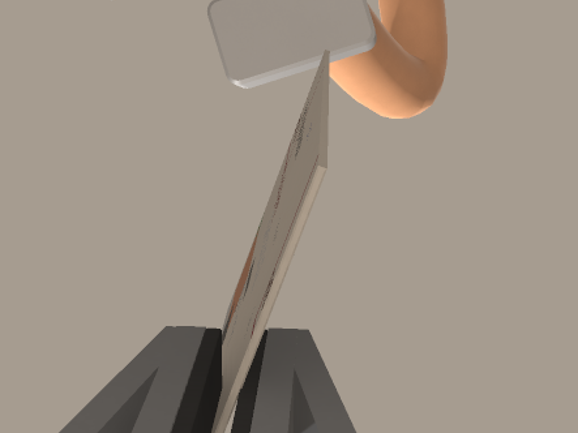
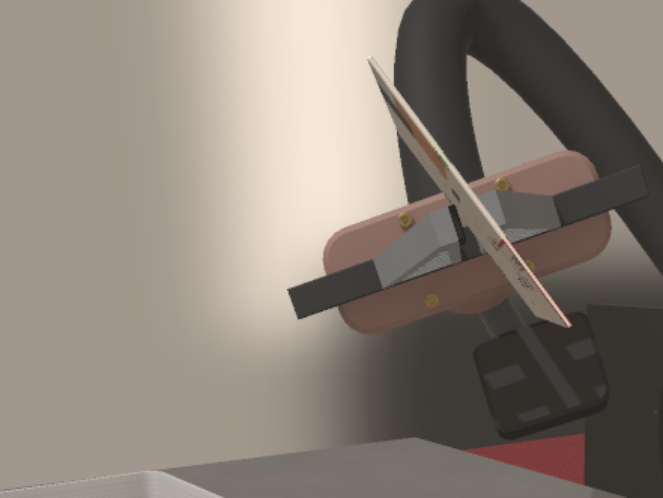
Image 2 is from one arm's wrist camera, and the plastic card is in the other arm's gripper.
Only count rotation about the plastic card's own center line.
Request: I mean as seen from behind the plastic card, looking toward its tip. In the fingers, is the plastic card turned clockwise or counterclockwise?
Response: Clockwise

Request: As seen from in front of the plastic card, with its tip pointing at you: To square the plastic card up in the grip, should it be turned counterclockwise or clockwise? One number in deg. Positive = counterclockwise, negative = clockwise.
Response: -20
